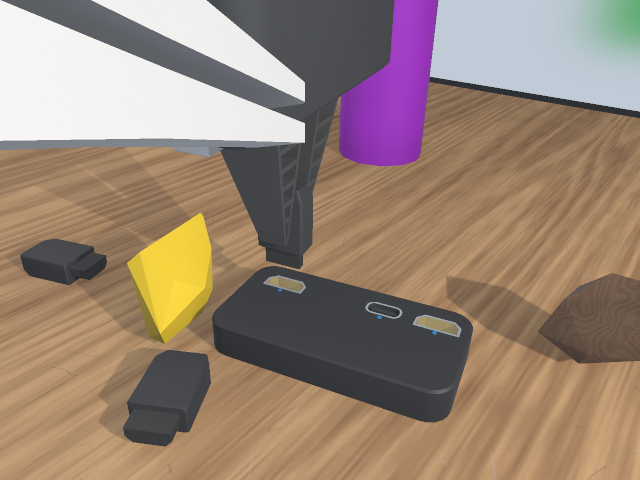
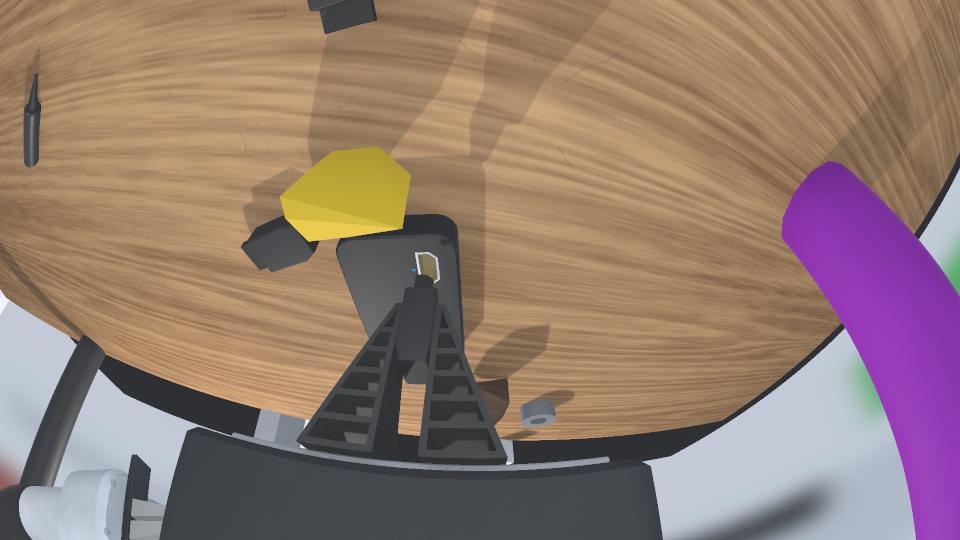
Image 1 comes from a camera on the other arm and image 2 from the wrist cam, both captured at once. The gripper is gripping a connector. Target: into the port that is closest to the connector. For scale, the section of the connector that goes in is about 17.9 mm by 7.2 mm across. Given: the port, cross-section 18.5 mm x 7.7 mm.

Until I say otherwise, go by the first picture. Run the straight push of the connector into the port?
Yes. It's lined up and straight, so push it straight in.
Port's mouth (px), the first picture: x=286, y=283
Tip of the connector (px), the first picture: x=285, y=261
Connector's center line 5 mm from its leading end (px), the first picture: x=285, y=253
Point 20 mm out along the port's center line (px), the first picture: x=285, y=248
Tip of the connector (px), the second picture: x=426, y=288
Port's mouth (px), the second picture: x=428, y=269
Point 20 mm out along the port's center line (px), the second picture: x=425, y=301
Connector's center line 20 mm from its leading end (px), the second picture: x=421, y=325
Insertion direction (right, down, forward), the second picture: [-0.04, -0.69, 0.72]
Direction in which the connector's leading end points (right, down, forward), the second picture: [0.00, -0.70, 0.72]
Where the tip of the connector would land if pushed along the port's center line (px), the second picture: x=428, y=268
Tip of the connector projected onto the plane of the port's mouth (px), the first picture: x=286, y=283
